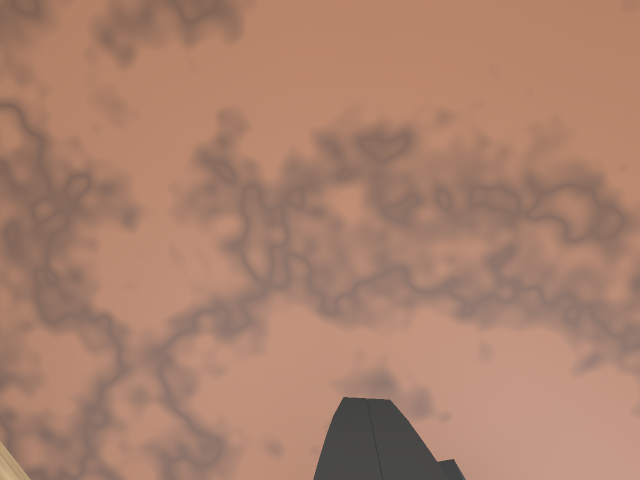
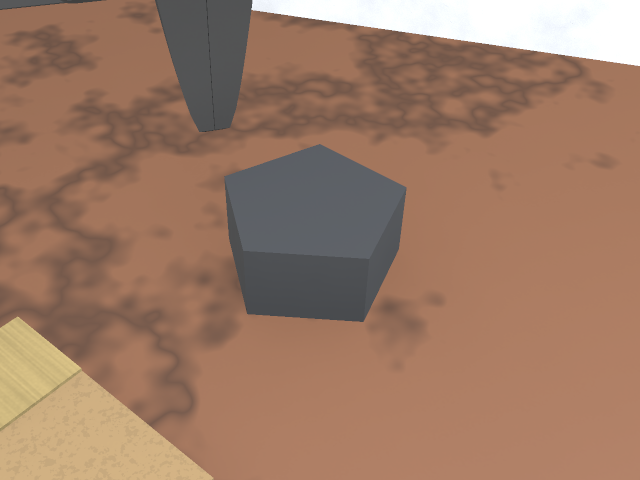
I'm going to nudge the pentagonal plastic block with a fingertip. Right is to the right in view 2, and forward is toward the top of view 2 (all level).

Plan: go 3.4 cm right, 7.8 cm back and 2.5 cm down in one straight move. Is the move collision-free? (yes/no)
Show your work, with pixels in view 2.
Path of the gripper's tip: [212, 125] to [311, 360]
Height above the table: 2.0 cm to -0.5 cm
After 2.8 cm, a finger hits the pentagonal plastic block at [268, 161].
Answer: no
